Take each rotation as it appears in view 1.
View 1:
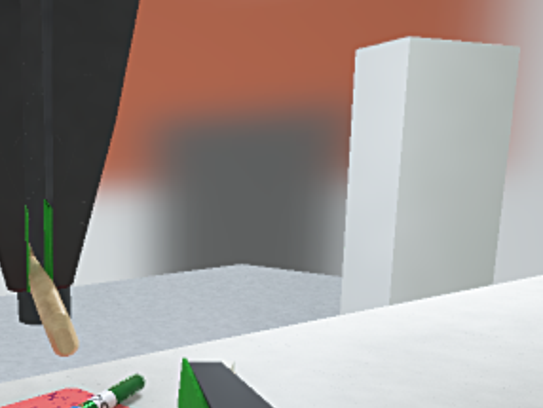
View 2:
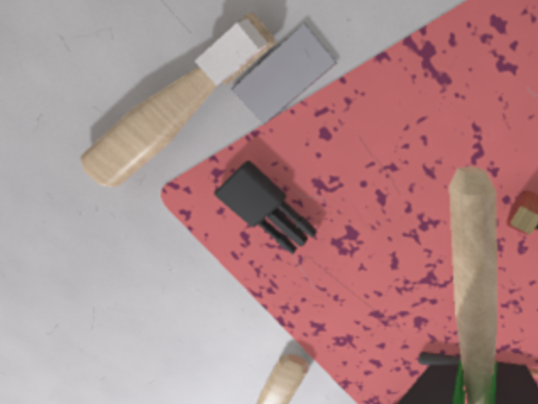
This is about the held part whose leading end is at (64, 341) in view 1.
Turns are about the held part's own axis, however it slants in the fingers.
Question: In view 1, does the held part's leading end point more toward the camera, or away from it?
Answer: toward
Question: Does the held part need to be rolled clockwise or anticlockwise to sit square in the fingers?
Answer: clockwise
